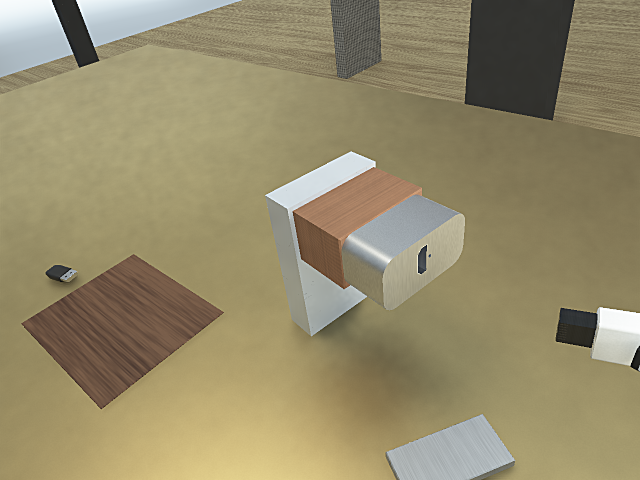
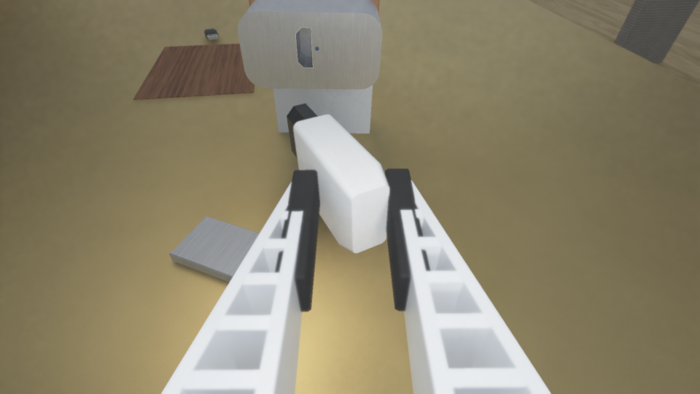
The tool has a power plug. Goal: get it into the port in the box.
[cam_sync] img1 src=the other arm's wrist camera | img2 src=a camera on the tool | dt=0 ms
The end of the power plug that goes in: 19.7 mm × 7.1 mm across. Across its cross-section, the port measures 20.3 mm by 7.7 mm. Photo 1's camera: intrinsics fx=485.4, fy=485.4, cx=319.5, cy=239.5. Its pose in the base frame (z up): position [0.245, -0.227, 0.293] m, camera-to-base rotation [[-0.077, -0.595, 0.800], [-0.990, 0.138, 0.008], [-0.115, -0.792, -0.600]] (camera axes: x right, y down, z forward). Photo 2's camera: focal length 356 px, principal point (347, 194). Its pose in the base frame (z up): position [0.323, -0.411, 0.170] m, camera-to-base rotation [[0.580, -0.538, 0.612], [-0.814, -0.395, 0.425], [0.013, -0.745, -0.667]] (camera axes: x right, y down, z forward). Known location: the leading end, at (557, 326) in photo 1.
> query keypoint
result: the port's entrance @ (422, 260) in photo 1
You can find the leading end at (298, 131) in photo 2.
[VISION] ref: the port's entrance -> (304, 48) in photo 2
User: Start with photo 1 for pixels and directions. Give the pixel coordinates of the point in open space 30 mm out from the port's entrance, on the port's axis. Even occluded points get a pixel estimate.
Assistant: (463, 284)
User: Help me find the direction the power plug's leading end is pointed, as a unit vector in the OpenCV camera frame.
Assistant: [-0.90, -0.12, 0.42]
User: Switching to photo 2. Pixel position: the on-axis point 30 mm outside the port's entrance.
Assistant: (298, 71)
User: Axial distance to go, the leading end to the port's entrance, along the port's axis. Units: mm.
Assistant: 81.5 mm
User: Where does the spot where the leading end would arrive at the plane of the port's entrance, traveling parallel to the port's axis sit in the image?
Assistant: (314, 47)
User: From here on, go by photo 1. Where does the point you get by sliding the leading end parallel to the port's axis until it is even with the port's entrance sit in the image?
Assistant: (428, 256)
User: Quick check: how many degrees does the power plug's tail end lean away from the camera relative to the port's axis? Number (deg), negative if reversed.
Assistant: 16
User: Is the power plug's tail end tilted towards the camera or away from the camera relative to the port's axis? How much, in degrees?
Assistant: 16° away
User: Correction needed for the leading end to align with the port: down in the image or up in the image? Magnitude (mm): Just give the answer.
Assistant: 4.2 mm down
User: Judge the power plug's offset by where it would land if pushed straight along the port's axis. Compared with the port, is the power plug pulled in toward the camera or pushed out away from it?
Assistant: Pushed out
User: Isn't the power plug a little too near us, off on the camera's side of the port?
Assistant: No
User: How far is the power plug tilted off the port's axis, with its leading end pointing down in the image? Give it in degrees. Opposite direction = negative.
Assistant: 21
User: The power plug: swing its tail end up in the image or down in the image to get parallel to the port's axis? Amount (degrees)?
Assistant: 21° down
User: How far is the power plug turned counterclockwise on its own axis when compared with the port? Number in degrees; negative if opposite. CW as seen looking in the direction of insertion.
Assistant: 2
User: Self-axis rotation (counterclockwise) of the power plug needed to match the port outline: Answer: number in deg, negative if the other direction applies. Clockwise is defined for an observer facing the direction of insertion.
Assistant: -2
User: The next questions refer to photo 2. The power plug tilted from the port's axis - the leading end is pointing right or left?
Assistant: left
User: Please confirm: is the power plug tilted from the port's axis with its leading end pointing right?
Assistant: no
